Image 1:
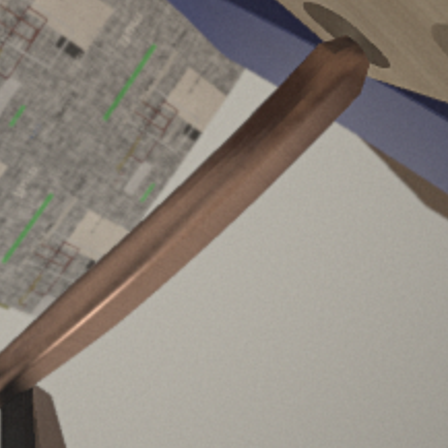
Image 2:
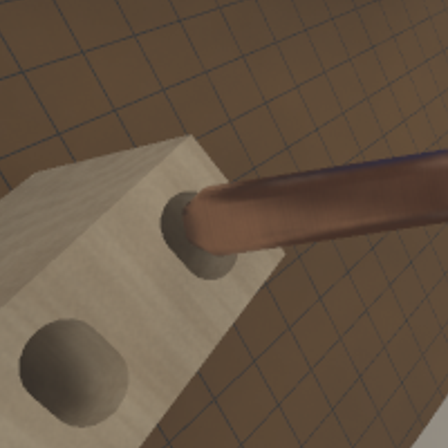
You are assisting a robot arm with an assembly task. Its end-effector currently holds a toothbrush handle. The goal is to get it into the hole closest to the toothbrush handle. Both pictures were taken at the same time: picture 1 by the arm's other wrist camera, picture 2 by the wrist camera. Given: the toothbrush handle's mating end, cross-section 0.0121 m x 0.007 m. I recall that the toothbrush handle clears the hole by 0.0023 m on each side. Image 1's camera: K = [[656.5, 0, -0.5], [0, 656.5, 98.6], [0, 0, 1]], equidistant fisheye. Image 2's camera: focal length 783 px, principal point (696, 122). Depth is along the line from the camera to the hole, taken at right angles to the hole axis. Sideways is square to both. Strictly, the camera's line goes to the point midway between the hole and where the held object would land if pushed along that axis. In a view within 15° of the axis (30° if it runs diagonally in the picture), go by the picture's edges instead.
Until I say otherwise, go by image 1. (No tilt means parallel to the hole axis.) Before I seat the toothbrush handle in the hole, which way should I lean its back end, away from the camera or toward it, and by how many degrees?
Toward the camera, by 2 degrees.
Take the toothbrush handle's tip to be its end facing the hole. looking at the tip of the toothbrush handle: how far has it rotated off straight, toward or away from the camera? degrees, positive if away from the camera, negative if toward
-2°
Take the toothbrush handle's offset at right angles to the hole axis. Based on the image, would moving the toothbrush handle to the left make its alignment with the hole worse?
No
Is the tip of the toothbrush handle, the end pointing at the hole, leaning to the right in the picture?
Yes
